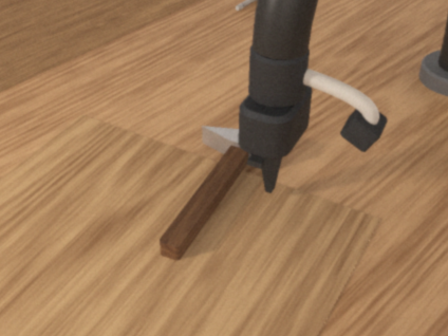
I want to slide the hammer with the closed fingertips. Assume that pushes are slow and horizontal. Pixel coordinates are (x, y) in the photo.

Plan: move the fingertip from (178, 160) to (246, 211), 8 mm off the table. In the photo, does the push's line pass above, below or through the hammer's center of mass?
Below it

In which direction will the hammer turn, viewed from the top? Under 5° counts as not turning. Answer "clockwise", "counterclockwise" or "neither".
counterclockwise
